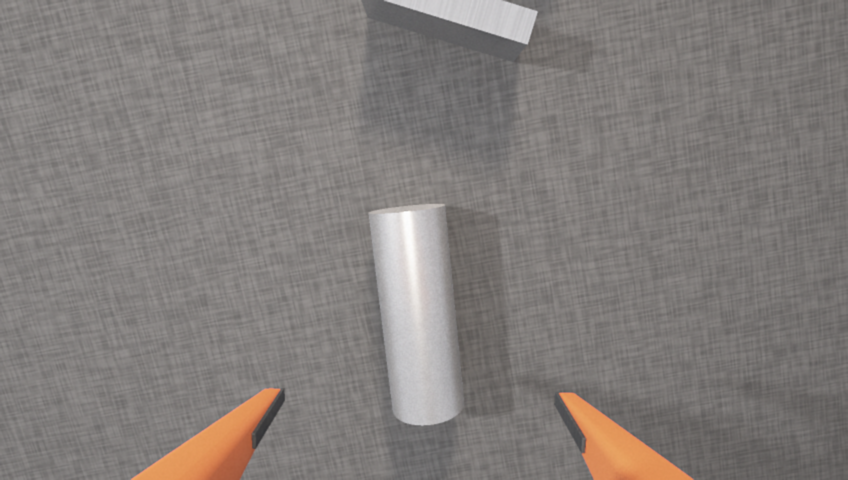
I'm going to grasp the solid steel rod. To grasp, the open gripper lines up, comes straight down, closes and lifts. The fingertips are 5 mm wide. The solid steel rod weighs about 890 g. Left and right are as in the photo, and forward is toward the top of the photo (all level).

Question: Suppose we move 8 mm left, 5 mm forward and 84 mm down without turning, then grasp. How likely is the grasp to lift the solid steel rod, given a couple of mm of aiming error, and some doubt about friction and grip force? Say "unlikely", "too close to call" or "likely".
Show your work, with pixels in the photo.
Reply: Open fingertips: (317, 307) and (494, 310)
Their height above the table: 10 mm
Way in: clear.
The fingers overlap it by 27 mm from their tips.
Width at the pads: 38 mm
Once gripped, the pads press on it about 5° from head-on.
Weight: about 890 g
Center of mass: (418, 310), 2 mm horizontally from the middle of where it's gripped
The pads can hold that.
Answer: likely
